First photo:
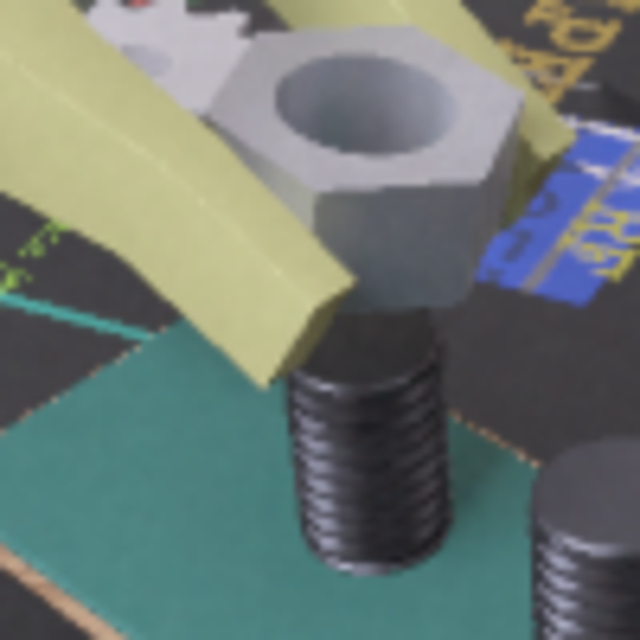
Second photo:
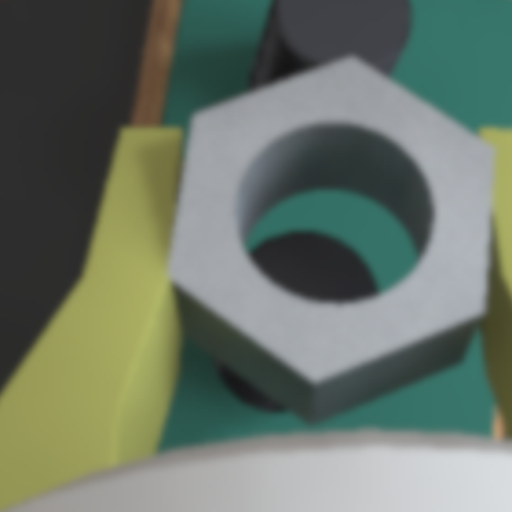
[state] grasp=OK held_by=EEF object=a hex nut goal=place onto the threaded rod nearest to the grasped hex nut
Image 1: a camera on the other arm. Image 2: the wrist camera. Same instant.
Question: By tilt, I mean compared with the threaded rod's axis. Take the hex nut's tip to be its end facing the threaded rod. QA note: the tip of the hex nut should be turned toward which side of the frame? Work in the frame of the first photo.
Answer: Right
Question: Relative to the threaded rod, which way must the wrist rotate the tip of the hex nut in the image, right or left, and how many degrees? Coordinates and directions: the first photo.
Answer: Right, 10 degrees
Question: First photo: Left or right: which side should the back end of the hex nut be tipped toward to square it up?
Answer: Left
